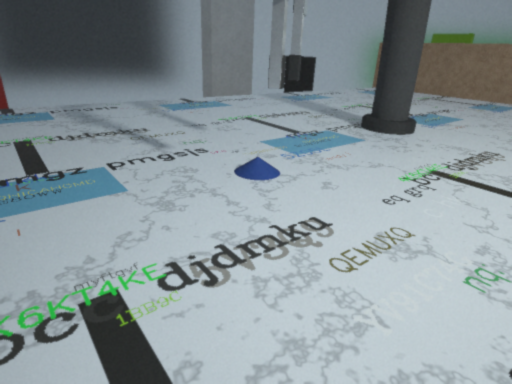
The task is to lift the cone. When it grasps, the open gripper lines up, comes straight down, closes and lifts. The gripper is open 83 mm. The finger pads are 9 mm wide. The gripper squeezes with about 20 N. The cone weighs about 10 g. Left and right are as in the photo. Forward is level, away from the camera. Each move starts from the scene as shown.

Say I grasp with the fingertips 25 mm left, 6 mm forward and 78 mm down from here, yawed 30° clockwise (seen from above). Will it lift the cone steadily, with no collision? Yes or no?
No

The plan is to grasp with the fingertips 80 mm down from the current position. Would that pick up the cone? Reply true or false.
false
